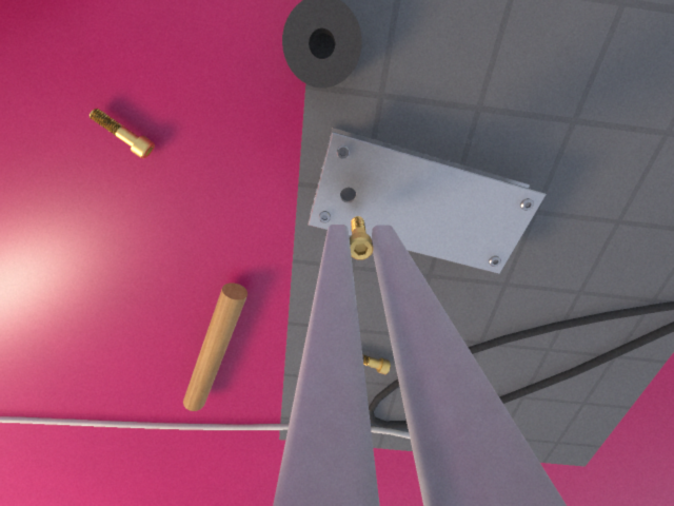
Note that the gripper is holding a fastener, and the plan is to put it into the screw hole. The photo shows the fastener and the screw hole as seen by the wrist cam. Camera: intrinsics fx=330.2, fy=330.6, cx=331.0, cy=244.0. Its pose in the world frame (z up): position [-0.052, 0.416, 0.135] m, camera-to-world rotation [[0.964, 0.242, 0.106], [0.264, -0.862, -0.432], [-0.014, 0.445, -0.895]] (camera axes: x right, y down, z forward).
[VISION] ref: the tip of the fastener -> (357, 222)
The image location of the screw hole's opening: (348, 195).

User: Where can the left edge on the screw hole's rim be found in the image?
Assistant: (340, 196)
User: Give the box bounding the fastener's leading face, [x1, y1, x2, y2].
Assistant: [351, 216, 364, 228]
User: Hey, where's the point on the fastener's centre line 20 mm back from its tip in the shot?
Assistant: (360, 246)
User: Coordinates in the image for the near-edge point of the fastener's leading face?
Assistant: (356, 215)
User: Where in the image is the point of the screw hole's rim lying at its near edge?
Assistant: (347, 187)
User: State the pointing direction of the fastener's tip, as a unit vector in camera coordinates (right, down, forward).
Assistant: [0.03, -0.44, 0.90]
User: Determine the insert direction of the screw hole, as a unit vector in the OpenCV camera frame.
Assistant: [0.01, -0.44, 0.90]
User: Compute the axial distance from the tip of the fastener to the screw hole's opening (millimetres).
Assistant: 8.4 mm
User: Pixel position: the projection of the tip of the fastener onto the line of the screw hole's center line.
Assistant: (349, 202)
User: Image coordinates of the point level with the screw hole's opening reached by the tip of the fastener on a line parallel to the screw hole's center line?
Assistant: (356, 213)
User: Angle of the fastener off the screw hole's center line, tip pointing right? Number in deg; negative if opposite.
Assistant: 1
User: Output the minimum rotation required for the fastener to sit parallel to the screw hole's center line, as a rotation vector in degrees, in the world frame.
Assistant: [0, 1, 0]
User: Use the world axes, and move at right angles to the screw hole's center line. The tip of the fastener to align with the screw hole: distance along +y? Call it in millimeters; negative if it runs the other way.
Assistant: 6.3
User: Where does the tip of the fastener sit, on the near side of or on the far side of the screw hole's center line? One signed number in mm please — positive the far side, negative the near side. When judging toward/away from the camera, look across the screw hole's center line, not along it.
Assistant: 7.9
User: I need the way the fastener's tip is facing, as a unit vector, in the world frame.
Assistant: [0.01, 0.00, -1.00]
